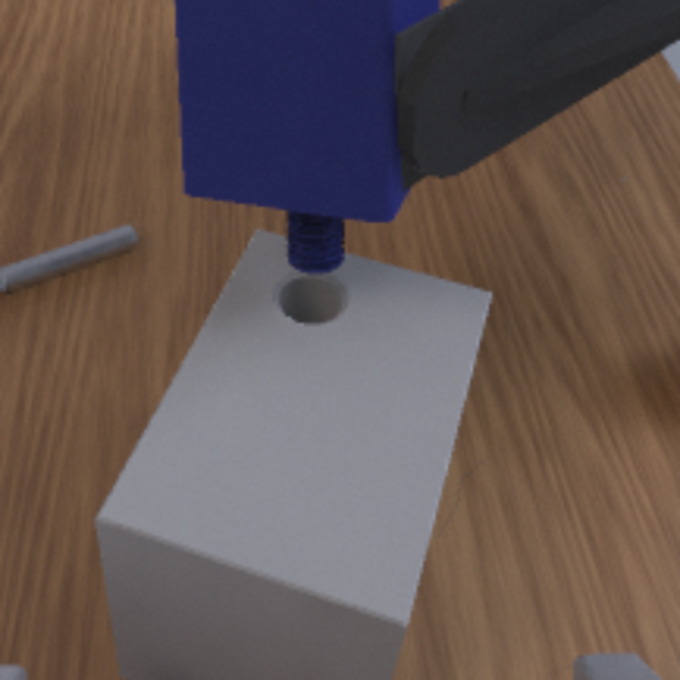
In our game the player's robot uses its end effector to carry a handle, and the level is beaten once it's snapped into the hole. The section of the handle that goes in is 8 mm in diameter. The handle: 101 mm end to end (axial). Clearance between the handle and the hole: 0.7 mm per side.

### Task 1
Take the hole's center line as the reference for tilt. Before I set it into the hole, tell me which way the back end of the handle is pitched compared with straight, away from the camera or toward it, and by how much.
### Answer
Away from the camera by 14°
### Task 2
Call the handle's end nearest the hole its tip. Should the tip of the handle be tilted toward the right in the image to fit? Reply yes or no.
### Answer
no
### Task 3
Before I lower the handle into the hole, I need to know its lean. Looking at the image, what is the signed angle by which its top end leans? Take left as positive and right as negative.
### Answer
5°
